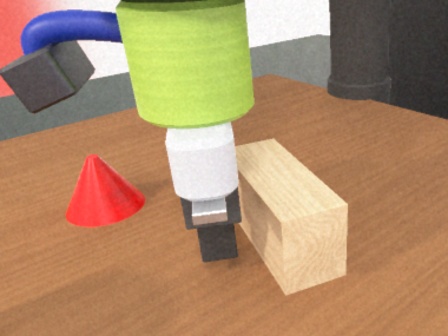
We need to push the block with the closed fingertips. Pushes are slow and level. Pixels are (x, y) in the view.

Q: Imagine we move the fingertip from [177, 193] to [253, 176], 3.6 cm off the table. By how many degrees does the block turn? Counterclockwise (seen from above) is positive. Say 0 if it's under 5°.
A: -22
